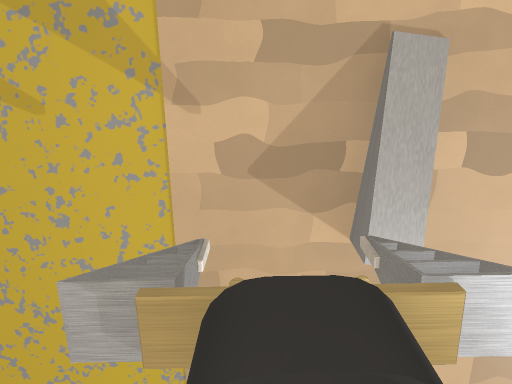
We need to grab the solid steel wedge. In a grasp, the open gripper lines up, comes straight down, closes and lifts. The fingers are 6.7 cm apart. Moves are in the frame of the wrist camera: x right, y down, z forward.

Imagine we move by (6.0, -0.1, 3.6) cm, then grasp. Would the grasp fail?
No.
